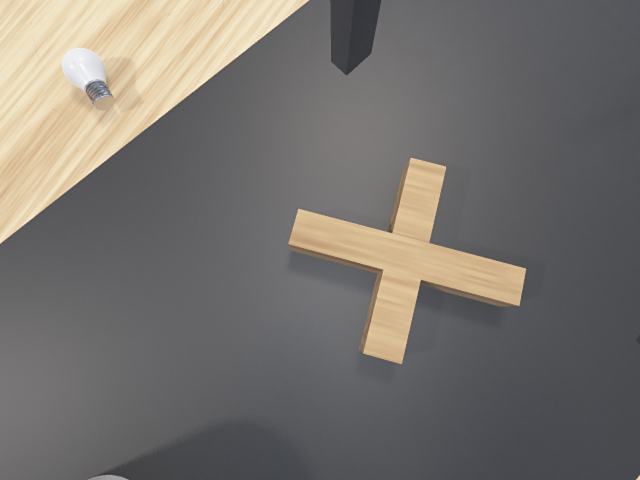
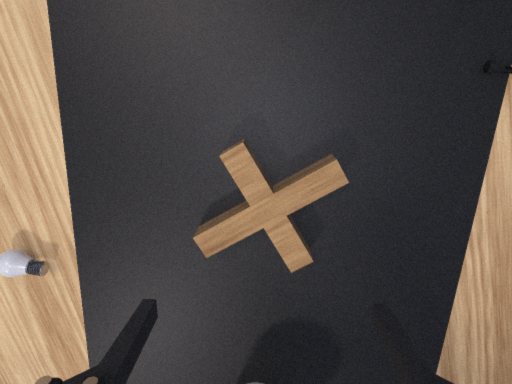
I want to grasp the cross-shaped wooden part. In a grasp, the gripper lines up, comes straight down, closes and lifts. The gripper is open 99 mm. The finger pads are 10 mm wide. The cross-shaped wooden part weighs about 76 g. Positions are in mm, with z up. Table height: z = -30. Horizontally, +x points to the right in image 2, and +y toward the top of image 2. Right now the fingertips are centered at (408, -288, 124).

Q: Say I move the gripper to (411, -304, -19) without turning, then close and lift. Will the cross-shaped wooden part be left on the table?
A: Yes.

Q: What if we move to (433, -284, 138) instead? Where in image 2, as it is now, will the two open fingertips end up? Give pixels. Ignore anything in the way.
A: (203, 320) and (442, 325)

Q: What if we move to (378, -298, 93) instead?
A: (123, 289) and (299, 292)

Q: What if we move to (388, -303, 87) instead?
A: (144, 290) and (314, 293)

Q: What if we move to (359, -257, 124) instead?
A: (40, 246) and (264, 249)
